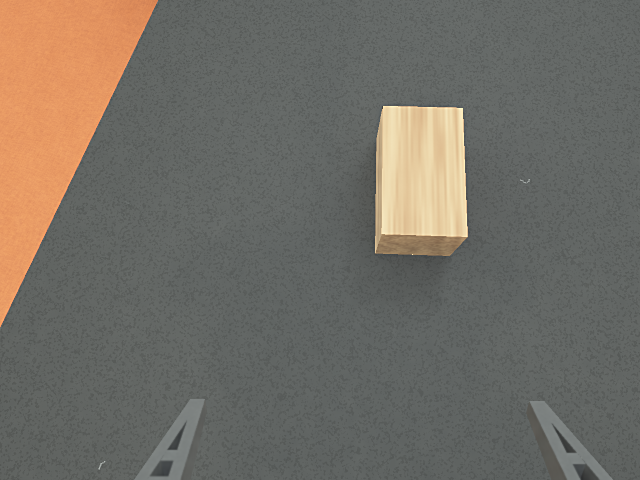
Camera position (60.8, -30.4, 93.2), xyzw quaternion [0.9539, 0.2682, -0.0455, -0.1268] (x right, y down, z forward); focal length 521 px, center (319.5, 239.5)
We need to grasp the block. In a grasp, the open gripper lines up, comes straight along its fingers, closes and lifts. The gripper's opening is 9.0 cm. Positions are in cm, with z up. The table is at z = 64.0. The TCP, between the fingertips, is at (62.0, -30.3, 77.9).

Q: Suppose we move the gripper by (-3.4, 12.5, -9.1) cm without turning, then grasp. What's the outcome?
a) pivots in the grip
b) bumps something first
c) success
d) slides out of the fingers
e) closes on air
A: e

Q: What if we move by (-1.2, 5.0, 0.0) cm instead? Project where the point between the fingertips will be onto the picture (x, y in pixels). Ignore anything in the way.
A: (412, 238)

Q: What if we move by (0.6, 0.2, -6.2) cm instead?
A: (372, 403)
